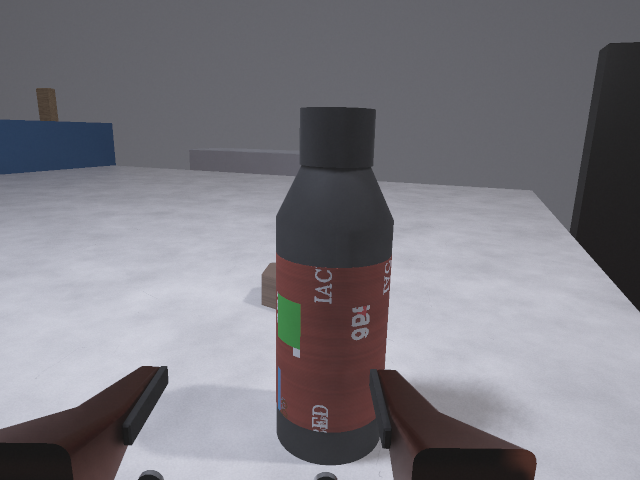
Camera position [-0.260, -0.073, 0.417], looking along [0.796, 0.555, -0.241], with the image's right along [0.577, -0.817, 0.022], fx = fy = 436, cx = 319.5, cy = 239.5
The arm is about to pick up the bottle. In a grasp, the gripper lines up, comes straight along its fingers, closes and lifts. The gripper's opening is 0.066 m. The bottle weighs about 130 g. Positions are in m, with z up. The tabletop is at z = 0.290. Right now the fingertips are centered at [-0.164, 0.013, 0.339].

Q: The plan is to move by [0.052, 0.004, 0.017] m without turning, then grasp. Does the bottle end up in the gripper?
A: Yes
